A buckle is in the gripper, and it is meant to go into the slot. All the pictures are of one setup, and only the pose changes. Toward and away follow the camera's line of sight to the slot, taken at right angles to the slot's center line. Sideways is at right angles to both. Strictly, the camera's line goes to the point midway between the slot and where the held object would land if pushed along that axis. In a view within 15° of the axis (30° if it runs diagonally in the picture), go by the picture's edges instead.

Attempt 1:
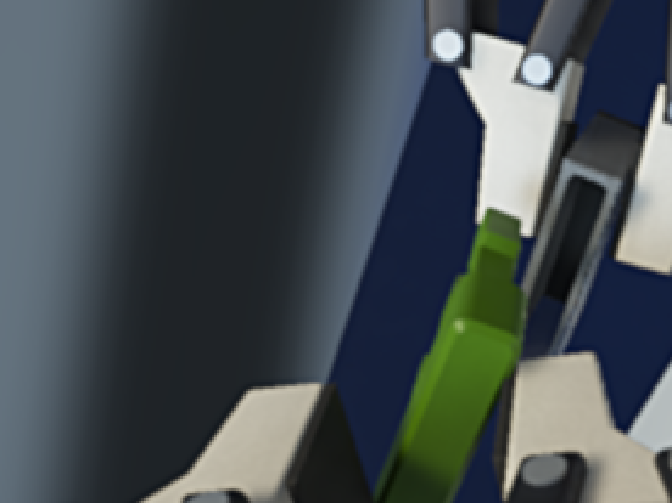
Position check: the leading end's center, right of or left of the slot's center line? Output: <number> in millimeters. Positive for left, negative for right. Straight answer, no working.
11
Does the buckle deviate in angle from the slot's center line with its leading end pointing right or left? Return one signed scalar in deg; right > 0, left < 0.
-11
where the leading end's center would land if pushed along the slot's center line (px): [488, 270]

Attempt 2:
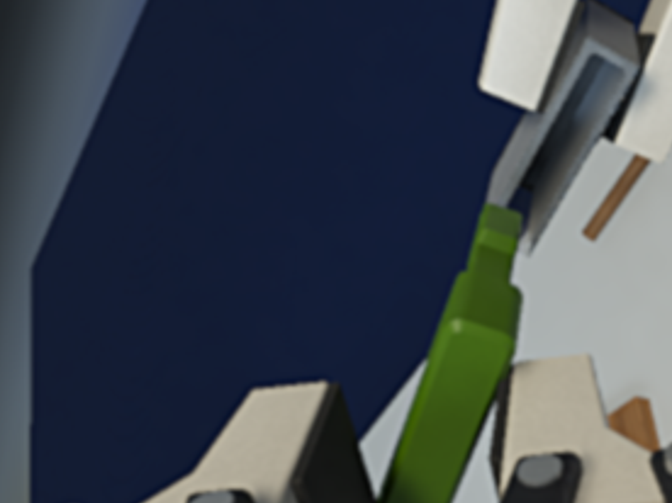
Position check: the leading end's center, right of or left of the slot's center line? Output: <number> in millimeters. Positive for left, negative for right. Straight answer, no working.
11
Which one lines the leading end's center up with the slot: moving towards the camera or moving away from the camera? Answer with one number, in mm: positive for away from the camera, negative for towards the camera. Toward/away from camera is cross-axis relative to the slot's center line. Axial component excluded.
-18
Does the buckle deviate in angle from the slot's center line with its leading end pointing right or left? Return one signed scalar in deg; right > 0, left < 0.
0
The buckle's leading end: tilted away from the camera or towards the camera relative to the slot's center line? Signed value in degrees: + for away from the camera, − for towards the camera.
-1
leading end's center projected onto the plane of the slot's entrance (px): [484, 235]

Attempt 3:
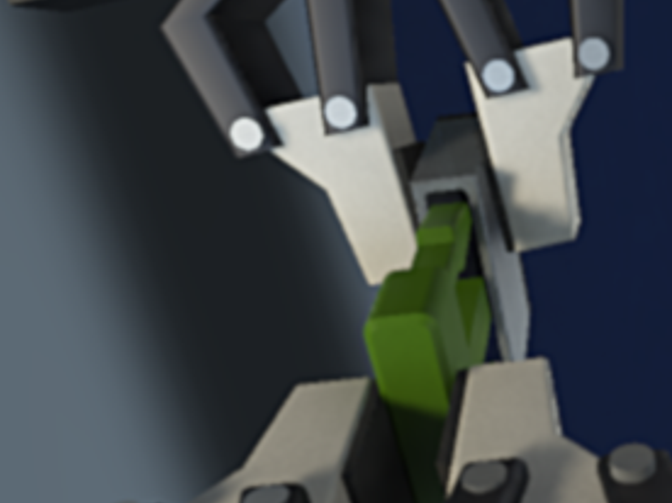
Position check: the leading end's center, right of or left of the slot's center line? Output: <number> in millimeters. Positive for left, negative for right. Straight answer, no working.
0
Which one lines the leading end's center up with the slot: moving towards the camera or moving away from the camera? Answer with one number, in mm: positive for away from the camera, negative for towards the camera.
0
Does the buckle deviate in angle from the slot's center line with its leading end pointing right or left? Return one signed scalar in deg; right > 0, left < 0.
0
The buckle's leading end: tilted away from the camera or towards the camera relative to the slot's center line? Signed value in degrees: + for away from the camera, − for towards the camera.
0
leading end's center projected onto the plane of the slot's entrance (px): [469, 297]

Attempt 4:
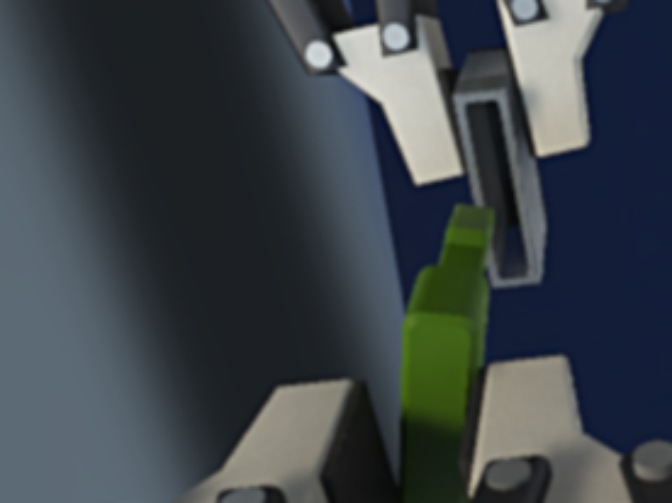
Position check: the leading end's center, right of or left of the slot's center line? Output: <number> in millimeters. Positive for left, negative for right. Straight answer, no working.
1
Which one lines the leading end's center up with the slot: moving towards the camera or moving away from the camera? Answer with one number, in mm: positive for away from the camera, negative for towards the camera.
-2
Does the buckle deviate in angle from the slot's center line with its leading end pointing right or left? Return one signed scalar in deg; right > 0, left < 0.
0
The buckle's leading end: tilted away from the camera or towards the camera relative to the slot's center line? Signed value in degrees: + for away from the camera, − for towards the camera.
1
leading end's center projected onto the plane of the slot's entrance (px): [490, 203]

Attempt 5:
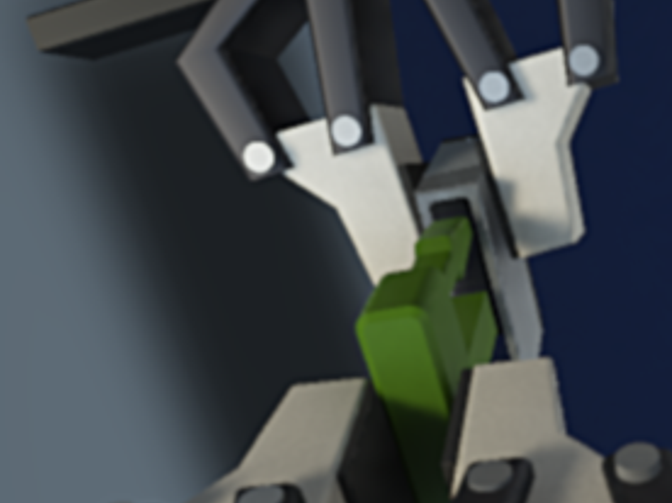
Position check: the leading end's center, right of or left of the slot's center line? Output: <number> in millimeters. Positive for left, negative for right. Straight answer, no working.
0
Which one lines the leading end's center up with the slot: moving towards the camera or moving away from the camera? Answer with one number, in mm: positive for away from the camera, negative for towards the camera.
0
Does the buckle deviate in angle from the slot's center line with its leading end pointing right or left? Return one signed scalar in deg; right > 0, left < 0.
0
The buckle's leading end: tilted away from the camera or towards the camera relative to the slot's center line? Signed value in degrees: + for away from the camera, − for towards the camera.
0
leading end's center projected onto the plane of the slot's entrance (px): [476, 304]

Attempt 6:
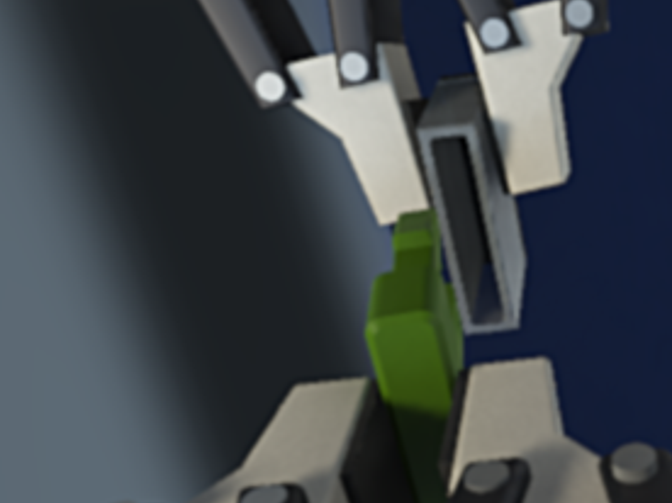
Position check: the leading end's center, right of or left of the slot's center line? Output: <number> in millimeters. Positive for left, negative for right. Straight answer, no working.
2
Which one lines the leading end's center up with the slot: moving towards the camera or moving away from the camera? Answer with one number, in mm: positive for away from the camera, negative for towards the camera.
-3
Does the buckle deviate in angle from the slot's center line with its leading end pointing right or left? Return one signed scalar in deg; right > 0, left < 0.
-6
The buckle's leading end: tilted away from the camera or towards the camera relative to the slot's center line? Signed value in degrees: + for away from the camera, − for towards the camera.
3
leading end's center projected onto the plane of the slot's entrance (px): [454, 245]

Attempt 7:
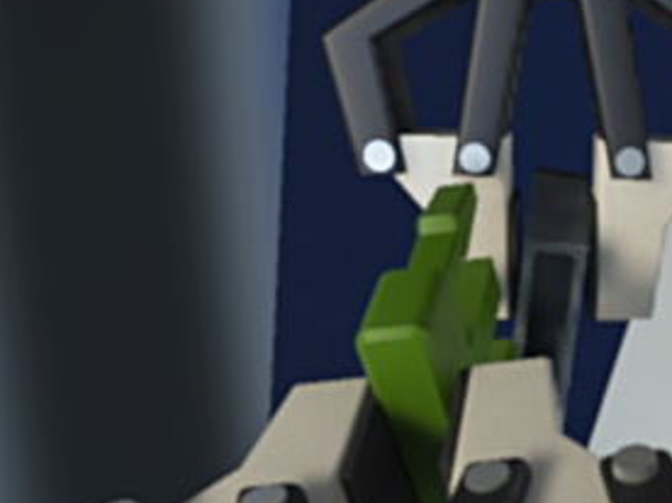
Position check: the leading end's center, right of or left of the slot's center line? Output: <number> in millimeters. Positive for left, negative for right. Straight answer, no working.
12
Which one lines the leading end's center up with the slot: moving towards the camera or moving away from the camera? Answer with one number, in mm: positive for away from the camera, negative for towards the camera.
14
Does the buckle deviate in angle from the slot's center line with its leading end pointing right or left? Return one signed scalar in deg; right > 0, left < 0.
2
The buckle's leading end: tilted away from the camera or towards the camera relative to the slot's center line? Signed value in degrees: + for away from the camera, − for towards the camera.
-6
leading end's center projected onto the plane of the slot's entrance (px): [480, 270]

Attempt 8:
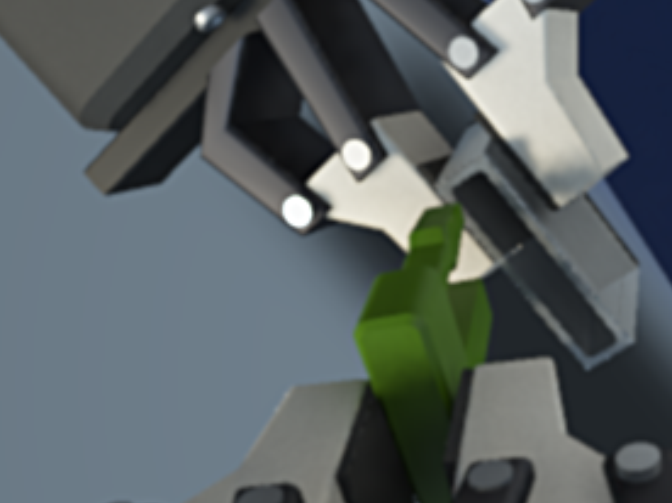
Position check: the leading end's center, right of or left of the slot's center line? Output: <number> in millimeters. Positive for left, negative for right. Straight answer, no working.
9
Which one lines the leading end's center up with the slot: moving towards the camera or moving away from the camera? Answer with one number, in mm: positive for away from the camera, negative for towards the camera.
-7
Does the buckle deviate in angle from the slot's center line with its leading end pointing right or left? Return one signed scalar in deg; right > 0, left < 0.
-4
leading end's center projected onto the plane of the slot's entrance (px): [473, 286]
